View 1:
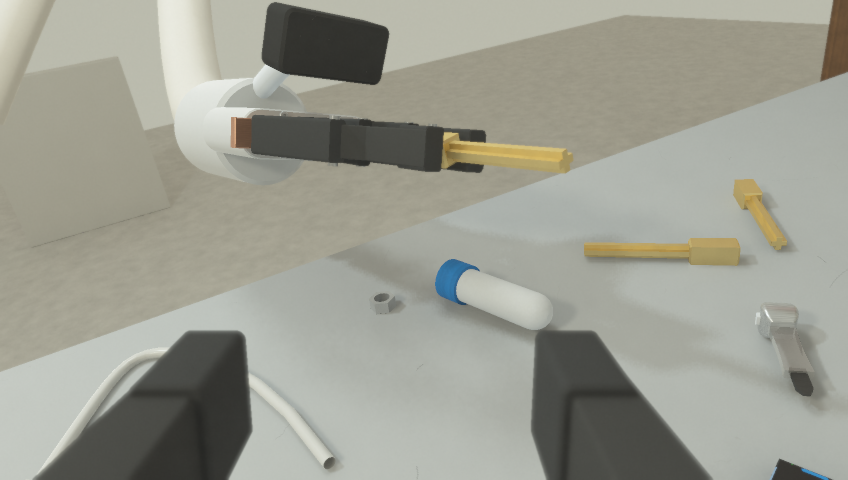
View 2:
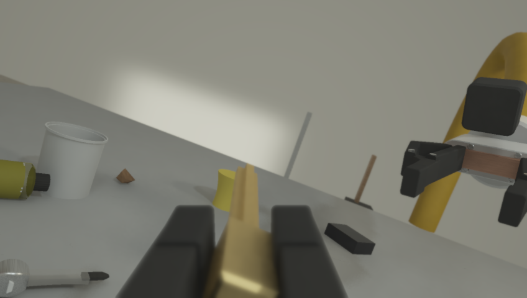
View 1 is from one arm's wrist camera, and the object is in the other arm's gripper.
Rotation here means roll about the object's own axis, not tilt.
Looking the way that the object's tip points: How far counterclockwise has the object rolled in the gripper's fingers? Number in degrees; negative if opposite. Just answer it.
-24

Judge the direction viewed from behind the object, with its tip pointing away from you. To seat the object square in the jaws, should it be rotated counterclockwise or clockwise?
Counterclockwise
